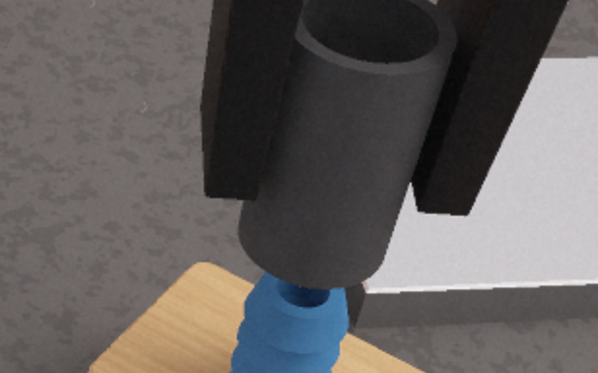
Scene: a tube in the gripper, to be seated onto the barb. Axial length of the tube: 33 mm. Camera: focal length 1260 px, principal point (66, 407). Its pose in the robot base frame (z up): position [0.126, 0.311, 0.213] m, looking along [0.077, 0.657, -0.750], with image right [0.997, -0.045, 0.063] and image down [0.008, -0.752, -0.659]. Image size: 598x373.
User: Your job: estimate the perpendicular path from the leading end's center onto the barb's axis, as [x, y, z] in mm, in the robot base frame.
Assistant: [1.7, 2.3, 0.0]
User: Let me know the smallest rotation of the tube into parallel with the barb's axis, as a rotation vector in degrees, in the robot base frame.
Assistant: [0, 0, 0]
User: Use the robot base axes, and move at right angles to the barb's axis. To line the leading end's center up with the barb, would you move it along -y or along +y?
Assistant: +y
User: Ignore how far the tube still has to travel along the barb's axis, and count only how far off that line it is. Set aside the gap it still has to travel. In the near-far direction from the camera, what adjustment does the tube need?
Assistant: Move it farther from the camera.
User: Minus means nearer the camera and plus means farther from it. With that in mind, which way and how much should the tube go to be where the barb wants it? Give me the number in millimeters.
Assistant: +2.8 mm
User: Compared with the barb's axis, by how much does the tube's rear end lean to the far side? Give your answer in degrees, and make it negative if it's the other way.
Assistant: 0
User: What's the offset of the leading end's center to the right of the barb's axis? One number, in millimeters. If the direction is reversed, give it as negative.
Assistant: -0.8
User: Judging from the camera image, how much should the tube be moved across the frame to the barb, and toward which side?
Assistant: 0.8 mm toward the right
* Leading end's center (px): (311, 239)
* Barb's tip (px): (303, 288)
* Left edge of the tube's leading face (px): (239, 221)
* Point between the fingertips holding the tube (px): (330, 158)
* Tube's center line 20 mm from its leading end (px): (345, 116)
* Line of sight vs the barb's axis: 49°
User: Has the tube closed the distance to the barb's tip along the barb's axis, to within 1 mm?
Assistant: No
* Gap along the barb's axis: 11.3 mm
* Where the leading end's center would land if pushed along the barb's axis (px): (294, 300)
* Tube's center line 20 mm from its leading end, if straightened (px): (345, 116)
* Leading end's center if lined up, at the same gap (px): (320, 228)
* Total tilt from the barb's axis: 0°
